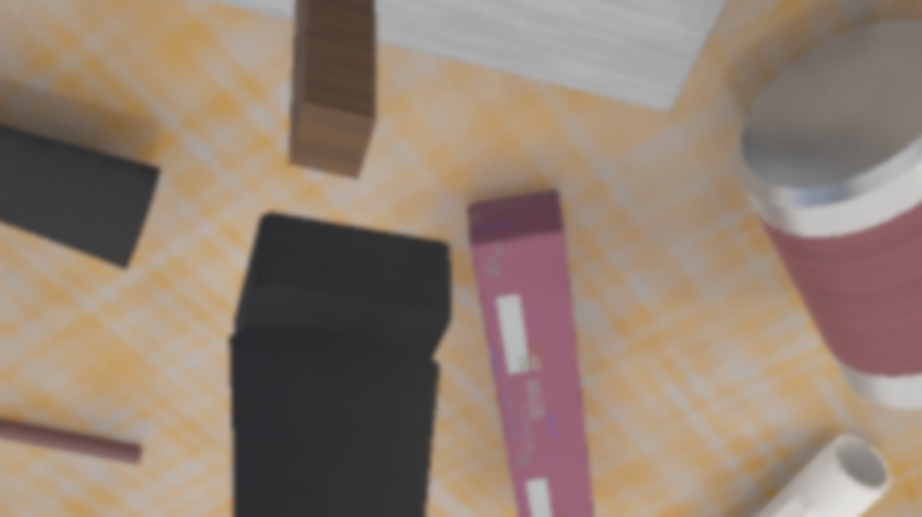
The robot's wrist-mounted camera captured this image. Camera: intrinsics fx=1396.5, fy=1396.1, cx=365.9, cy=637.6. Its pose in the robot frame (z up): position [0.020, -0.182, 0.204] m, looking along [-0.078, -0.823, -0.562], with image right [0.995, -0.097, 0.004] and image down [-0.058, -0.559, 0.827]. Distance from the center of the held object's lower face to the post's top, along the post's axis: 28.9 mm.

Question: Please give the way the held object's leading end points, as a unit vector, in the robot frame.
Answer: [0.04, 0.20, -0.98]

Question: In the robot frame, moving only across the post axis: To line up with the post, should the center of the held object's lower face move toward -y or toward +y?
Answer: -y

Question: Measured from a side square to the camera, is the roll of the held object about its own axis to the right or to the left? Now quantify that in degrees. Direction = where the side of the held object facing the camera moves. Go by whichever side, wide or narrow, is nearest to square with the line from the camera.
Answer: right, 11°

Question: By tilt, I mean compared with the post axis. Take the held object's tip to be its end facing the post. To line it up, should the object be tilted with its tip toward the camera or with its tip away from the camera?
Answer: Tilt it 12° with its tip away from the camera.

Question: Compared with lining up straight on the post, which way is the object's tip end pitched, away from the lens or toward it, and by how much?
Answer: Toward the lens, 12°

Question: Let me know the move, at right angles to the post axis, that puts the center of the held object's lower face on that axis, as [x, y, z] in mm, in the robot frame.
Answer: [-1.4, -3.5, 0.0]

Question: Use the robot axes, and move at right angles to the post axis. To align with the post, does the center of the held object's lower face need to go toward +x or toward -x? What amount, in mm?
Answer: -x, 1.4 mm

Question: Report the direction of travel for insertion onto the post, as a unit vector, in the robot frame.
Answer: [0.00, 0.00, -1.00]

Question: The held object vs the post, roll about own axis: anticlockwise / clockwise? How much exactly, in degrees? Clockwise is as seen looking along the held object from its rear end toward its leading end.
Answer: anticlockwise, 2°

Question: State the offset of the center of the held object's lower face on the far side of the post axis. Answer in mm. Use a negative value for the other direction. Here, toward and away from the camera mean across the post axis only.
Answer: -3.6
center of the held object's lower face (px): (338, 283)
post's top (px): (331, 142)
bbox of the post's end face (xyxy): [287, 102, 377, 180]
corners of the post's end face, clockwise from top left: (303, 102), (377, 119), (358, 180), (287, 164)
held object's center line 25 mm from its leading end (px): (331, 490)
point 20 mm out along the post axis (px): (330, 253)
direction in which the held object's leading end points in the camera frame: [0.02, -0.92, 0.38]
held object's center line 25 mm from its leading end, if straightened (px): (336, 460)
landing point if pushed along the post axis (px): (340, 116)
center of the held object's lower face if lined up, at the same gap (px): (329, 308)
